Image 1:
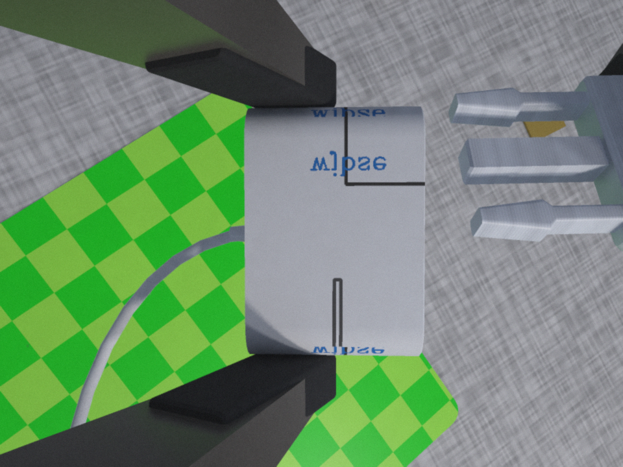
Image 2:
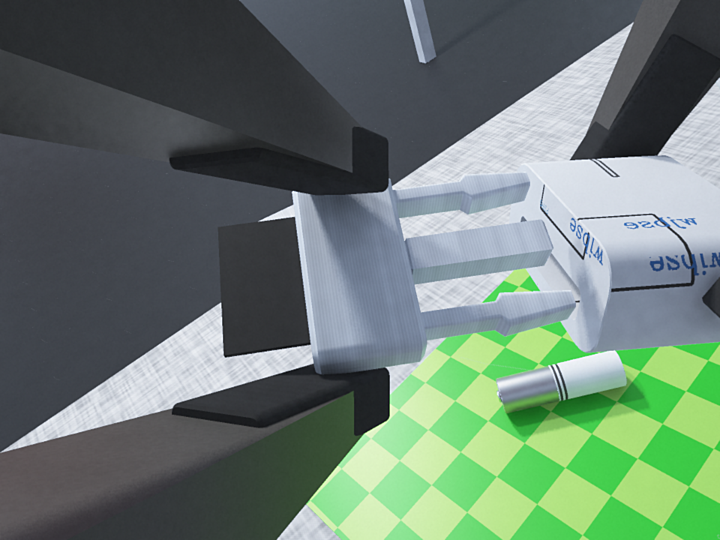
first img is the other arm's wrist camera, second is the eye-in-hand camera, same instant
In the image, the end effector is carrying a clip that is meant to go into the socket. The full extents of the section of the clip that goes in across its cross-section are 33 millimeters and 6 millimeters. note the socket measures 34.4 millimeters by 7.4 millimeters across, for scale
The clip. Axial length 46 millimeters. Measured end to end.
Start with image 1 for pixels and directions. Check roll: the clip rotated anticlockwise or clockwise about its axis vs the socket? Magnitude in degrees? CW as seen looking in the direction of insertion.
28° clockwise

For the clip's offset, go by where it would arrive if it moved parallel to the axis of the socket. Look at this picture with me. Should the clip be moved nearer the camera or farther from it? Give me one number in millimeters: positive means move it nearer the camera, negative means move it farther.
-13.4 mm

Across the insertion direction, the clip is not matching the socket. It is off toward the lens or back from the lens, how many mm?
Toward the lens, 13.4 mm.

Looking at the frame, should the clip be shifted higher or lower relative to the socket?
Lower

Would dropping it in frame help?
Yes

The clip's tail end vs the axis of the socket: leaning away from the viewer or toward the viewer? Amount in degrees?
4° away

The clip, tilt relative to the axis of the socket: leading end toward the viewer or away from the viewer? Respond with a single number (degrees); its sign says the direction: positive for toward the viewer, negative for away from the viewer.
4

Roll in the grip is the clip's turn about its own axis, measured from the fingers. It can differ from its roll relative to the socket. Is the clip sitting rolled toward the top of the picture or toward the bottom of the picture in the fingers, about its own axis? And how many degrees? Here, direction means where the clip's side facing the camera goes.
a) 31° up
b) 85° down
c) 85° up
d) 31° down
d

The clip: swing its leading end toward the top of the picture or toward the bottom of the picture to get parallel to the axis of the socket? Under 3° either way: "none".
none

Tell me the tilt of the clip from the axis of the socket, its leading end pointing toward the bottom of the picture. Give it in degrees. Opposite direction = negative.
1

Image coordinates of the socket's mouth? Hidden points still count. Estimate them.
(412, 233)

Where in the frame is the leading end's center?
(463, 161)

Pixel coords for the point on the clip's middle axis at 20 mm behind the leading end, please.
(565, 159)

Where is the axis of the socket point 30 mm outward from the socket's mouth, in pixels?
(549, 233)

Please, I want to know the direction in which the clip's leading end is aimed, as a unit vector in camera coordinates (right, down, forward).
[-1.00, 0.02, -0.02]

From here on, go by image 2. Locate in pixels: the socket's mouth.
(545, 263)

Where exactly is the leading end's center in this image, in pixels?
(545, 242)

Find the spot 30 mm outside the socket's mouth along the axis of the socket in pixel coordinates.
(411, 272)

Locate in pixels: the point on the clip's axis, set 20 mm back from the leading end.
(440, 257)

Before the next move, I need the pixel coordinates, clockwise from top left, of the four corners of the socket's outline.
(521, 213), (581, 292), (574, 323), (517, 240)

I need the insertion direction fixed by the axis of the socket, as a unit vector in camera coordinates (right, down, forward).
[0.99, -0.07, 0.08]

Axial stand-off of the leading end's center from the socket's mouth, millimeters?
7.7 mm

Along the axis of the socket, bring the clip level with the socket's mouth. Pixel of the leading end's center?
(585, 239)

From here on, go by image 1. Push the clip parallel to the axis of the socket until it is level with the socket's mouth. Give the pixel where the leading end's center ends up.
(423, 162)

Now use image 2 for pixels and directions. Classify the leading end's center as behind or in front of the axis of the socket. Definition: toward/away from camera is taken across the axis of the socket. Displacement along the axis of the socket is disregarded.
in front

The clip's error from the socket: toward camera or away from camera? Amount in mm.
Toward camera, 19.5 mm.
